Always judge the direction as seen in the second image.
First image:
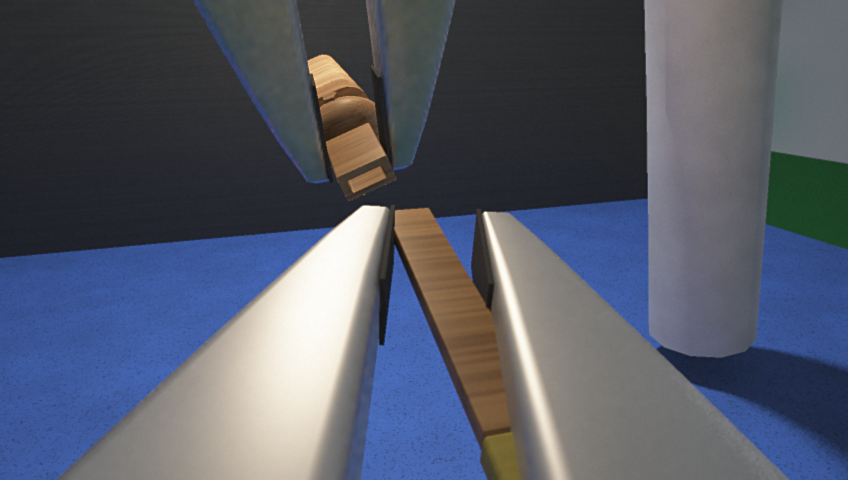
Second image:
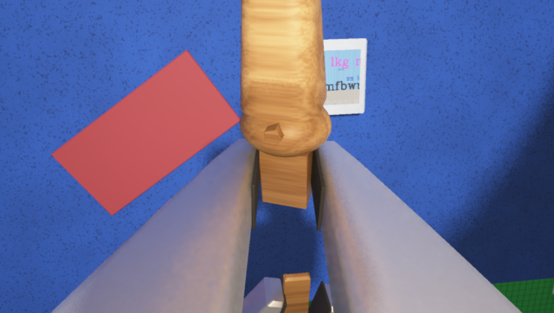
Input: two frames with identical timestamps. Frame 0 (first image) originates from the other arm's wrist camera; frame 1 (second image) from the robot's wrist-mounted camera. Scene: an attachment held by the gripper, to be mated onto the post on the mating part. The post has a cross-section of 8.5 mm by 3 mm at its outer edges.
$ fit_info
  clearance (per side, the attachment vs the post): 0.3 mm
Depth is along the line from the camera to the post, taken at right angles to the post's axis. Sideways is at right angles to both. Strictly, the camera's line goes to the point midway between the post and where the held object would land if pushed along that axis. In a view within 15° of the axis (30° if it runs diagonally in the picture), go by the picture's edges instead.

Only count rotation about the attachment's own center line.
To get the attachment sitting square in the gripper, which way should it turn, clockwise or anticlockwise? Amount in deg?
Anticlockwise, 15 deg
